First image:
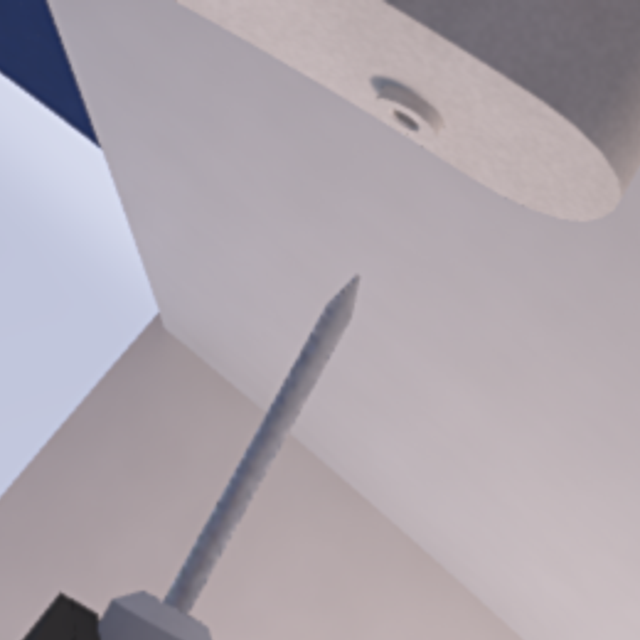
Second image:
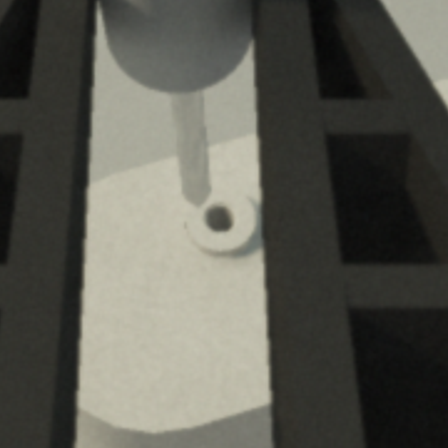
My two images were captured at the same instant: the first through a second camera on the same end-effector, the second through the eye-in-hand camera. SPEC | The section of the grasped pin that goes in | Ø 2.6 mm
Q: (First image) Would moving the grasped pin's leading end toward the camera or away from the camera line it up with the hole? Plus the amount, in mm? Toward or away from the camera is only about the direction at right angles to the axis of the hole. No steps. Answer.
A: Away, 5.2 mm
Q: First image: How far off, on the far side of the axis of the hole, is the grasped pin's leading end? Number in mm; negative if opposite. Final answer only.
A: -5.2
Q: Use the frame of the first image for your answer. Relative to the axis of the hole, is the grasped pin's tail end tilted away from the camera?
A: No
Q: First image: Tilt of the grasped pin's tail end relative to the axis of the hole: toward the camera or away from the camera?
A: Toward
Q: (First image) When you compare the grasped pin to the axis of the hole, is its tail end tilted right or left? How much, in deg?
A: Right, 2.9°
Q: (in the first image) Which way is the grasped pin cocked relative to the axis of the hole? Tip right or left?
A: Left
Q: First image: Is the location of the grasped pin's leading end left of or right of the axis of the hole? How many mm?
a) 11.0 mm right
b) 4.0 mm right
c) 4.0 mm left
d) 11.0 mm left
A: b
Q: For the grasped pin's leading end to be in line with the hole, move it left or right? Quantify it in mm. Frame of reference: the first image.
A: Left, 4.0 mm
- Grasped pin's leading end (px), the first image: (358, 275)
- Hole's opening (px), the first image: (404, 120)
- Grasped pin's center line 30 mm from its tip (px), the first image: (198, 565)
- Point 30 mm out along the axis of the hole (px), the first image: (242, 378)
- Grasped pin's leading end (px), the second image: (198, 205)
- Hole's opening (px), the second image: (220, 218)
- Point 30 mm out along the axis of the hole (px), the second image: (222, 74)
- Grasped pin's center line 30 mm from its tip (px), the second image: (183, 62)
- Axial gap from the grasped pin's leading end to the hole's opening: 16.9 mm
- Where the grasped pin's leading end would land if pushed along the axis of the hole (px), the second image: (199, 277)
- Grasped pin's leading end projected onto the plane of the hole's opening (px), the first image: (450, 127)
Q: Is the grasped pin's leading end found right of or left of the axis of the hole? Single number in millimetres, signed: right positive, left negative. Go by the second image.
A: -2.1
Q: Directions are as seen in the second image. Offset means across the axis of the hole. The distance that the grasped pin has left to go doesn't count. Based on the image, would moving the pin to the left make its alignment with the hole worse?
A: Yes
